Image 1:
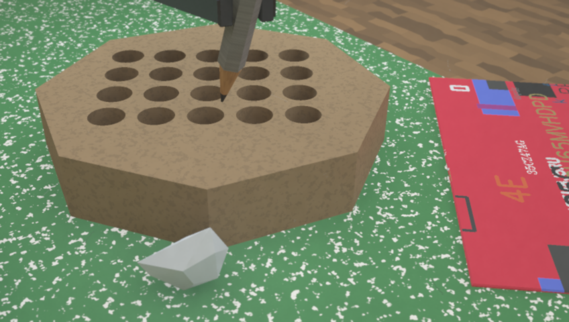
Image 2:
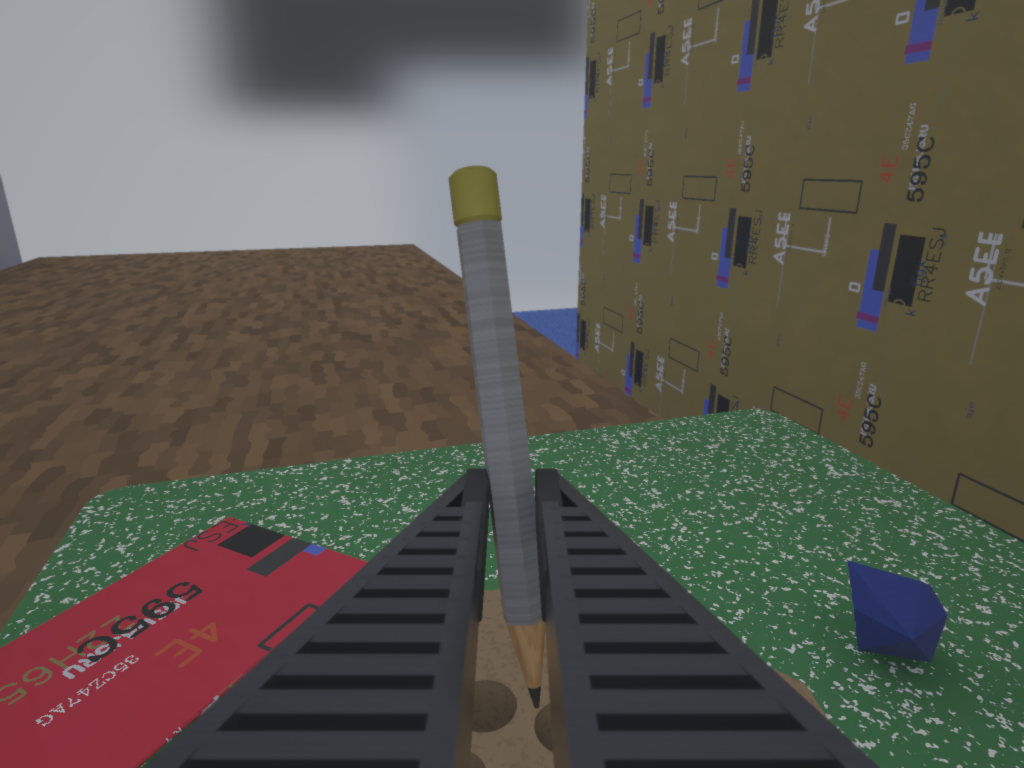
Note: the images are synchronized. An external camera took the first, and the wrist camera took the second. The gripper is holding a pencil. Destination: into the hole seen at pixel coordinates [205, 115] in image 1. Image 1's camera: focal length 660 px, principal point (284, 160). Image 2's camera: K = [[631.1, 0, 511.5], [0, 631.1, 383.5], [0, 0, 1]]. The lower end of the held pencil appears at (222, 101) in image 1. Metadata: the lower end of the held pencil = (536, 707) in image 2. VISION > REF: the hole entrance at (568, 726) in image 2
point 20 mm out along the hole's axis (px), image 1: (203, 69)
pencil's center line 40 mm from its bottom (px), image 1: (241, 20)
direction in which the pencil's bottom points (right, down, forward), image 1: [-0.24, 0.65, 0.72]
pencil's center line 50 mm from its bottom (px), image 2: (509, 478)
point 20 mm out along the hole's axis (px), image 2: (570, 653)
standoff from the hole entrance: 5.3 mm
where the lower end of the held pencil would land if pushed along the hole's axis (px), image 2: (536, 726)
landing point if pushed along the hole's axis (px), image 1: (222, 112)
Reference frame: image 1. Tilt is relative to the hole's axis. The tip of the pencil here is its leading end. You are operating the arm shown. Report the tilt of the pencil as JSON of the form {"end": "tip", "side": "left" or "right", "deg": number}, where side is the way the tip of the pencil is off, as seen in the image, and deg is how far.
{"end": "tip", "side": "left", "deg": 11}
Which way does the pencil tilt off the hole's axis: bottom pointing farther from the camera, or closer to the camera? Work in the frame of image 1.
farther
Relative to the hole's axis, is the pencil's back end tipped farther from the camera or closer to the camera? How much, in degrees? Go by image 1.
closer, 17°
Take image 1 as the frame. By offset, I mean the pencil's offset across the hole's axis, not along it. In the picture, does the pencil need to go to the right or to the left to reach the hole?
It needs to go to the left.
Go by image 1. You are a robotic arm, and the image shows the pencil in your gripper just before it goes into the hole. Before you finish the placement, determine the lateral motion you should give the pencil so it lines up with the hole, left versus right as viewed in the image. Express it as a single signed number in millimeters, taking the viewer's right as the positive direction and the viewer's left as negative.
-6.7 mm
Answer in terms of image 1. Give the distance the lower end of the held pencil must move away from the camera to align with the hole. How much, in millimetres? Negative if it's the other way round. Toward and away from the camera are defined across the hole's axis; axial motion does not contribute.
-1.5
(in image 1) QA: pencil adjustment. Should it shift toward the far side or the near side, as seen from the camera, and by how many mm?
Near side, 1.5 mm
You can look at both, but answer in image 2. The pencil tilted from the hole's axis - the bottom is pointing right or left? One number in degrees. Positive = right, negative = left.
+8
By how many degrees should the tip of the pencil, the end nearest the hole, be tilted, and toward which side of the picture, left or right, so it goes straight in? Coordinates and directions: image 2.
8° to the left
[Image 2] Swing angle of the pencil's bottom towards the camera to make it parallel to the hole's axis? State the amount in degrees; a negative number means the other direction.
-18
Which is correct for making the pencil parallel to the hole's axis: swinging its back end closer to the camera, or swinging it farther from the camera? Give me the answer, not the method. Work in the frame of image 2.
closer
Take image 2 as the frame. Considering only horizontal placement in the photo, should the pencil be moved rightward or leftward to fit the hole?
It should be moved rightward.
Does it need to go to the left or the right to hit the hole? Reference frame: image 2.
right
